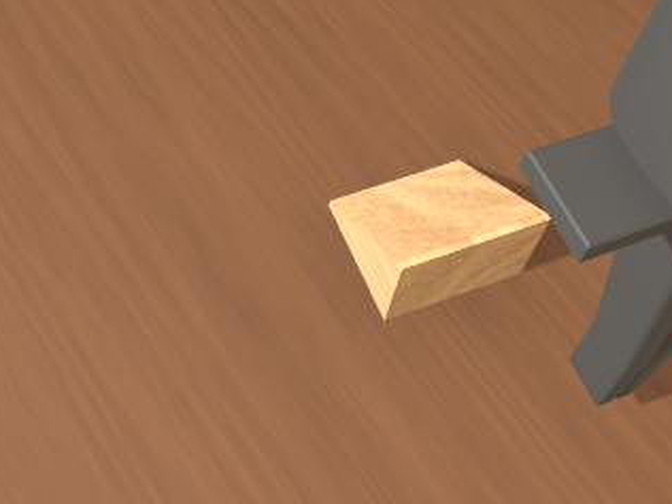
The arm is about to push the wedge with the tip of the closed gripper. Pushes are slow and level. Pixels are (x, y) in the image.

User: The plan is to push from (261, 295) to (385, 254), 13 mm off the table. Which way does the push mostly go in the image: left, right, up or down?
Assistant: right

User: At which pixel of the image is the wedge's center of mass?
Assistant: (438, 236)

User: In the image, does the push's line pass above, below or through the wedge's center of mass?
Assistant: Through it

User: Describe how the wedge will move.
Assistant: It slides along with almost no turn.
